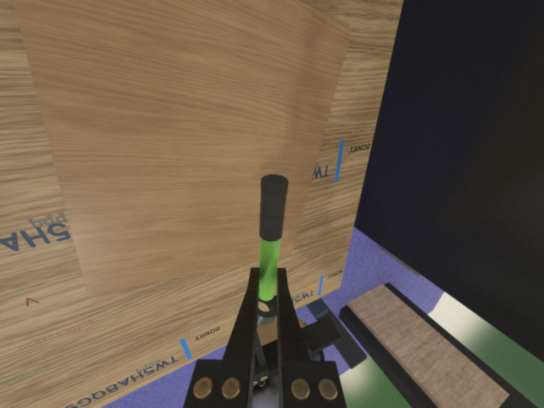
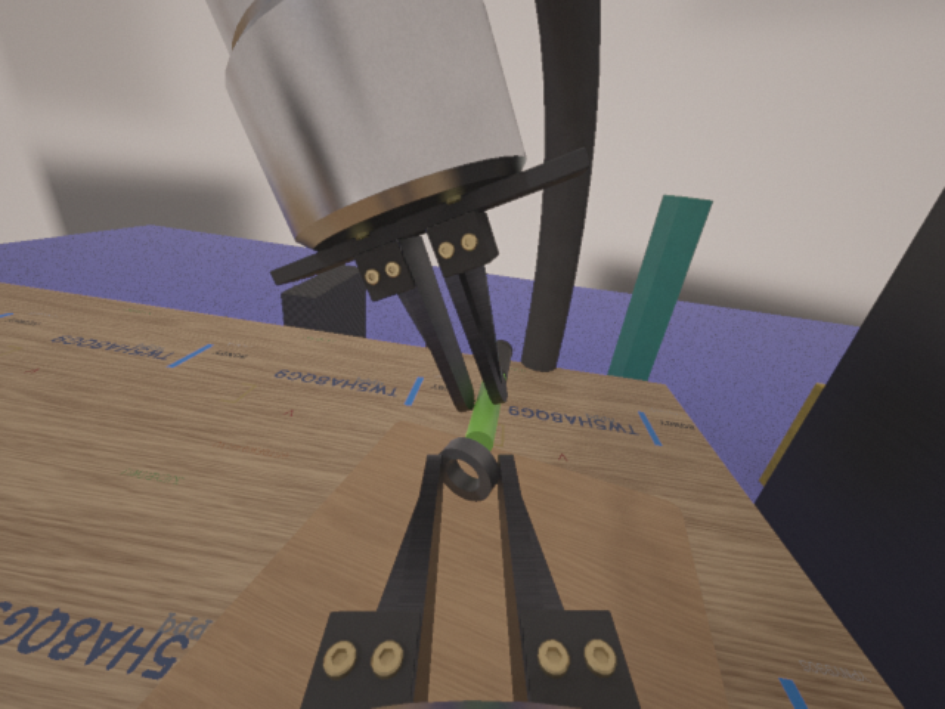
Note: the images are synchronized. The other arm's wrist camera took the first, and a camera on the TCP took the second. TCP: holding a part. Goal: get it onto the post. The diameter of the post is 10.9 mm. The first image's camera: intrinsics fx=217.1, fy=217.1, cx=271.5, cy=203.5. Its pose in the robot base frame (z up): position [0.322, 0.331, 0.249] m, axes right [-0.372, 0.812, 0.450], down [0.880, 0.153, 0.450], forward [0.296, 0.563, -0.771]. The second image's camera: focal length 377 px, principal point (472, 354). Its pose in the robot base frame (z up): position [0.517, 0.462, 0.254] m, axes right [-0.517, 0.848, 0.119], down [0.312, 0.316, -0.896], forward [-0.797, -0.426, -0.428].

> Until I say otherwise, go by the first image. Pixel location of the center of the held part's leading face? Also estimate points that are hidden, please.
(264, 303)
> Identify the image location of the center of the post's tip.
(266, 293)
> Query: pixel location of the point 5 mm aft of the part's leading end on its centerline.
(261, 308)
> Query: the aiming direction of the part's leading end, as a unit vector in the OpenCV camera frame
[0.38, -0.84, -0.38]
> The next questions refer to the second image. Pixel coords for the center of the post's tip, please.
(478, 443)
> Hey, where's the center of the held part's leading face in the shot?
(472, 462)
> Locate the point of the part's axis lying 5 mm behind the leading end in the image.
(465, 472)
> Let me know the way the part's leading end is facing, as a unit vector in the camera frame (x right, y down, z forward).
[0.50, -0.40, 0.77]
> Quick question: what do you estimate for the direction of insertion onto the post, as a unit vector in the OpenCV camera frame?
[0.17, -0.44, 0.88]
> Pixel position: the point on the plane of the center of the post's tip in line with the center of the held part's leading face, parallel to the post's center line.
(477, 443)
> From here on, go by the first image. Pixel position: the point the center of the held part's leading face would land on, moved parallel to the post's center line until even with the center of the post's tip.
(265, 293)
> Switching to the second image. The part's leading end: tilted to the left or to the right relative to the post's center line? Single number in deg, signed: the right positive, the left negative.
20
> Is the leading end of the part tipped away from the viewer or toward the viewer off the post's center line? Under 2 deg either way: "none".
toward
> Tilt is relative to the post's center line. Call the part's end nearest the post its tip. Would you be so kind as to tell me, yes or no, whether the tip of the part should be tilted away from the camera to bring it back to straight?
Yes
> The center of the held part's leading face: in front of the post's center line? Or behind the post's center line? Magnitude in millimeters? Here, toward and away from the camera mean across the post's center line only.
0 mm
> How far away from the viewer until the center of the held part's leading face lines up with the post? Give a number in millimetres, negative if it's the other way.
0
